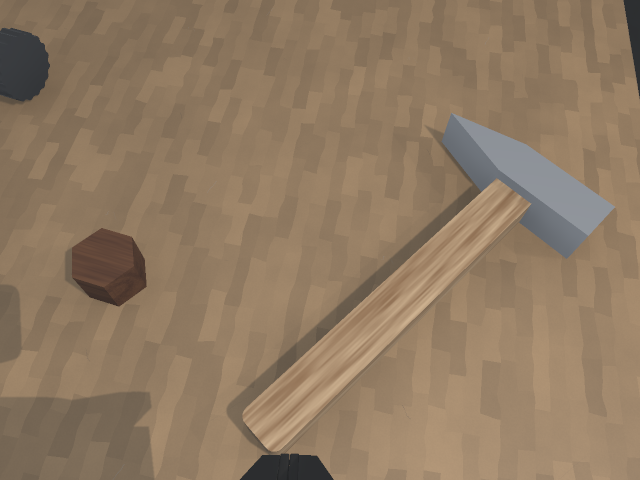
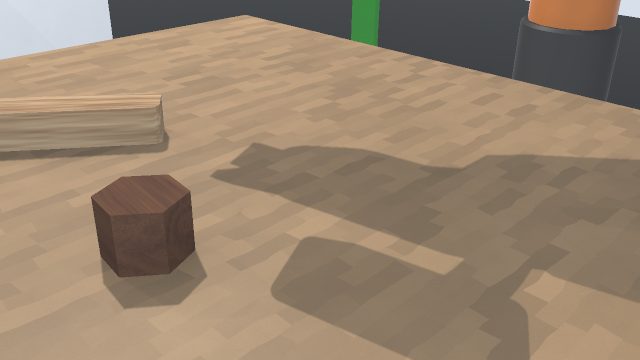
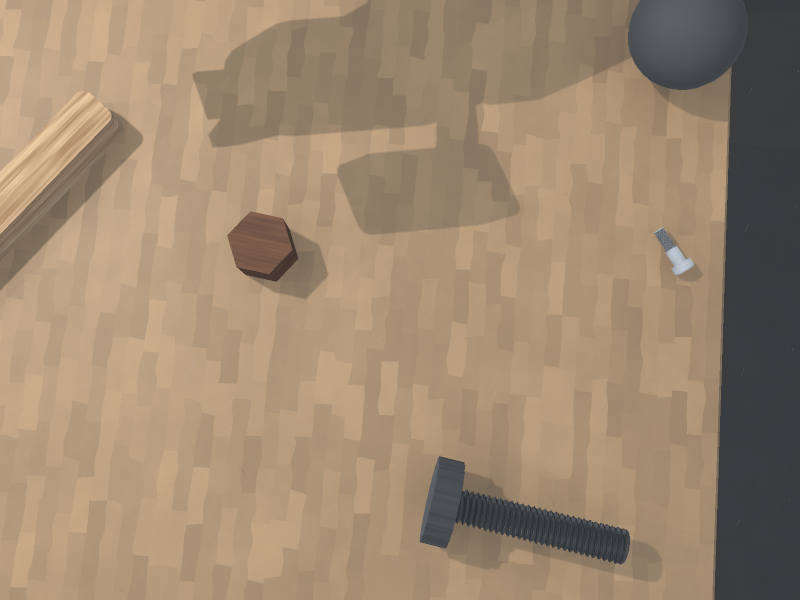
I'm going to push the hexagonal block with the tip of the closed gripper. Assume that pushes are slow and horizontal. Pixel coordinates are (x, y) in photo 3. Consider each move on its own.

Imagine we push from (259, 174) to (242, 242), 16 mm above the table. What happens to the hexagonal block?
It slides, and turns counterclockwise by about 30° (seen from above).

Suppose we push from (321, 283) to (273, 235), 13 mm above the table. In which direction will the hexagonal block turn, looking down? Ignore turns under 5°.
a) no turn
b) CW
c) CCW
c

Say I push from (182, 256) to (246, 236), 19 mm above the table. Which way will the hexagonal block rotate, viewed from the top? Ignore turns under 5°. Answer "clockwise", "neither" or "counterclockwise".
clockwise

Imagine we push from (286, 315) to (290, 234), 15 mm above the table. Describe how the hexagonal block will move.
It slides, and turns counterclockwise by about 55° (seen from above).

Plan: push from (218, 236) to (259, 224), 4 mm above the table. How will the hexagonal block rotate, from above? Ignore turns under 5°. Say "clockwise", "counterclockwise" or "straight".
clockwise
